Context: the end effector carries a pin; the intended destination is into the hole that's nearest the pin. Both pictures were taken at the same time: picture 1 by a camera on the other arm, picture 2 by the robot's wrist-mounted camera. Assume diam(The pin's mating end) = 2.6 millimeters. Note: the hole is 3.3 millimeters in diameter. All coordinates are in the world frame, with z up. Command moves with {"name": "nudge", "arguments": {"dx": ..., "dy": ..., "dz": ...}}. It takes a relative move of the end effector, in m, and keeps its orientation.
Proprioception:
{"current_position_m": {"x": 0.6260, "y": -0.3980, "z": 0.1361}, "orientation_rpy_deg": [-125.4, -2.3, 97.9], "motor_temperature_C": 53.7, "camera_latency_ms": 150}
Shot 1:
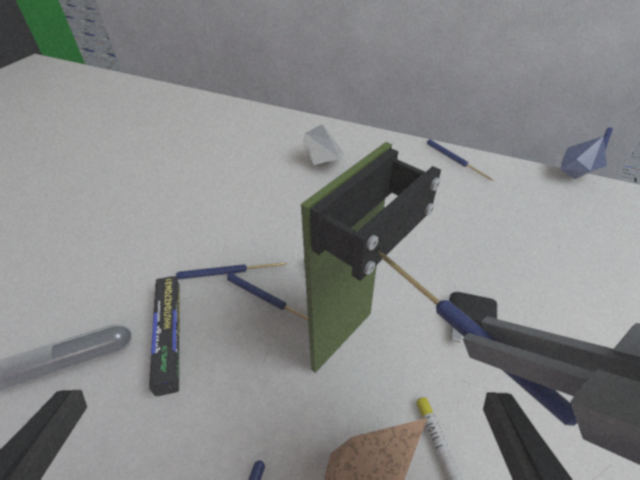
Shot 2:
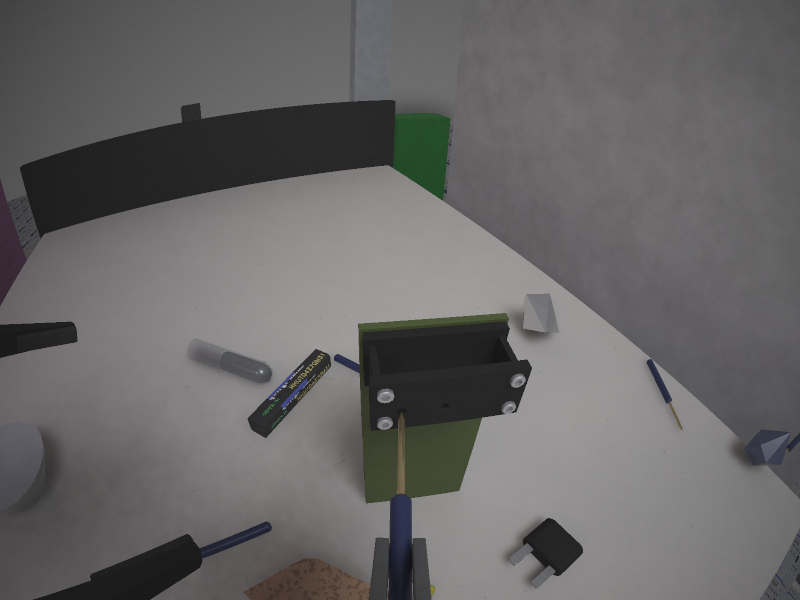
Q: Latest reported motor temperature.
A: 53.7 C
